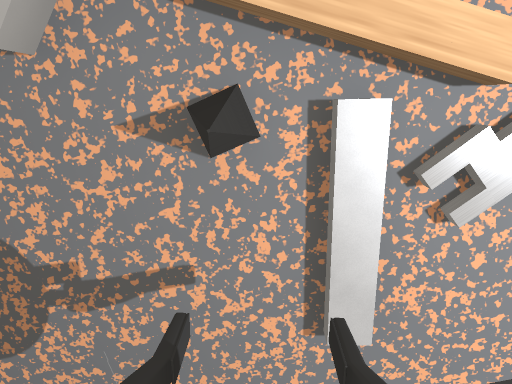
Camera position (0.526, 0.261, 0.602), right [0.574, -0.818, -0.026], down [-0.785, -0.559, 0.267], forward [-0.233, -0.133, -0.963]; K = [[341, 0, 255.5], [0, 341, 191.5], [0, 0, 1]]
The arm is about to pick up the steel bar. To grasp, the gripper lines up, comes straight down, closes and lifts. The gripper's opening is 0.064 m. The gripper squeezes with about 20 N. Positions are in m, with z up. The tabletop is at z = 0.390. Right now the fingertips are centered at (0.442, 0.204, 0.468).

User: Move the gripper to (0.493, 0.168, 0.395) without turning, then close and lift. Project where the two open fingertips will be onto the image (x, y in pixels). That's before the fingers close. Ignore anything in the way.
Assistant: (302, 226) and (402, 229)

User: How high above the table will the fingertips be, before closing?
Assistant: 0.005 m

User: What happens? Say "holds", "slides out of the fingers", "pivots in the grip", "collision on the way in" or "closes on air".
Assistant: holds

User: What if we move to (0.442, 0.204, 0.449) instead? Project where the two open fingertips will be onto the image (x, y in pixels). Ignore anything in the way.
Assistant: (197, 301) and (322, 305)

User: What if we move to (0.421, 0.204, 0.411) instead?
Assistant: (191, 290) and (292, 293)
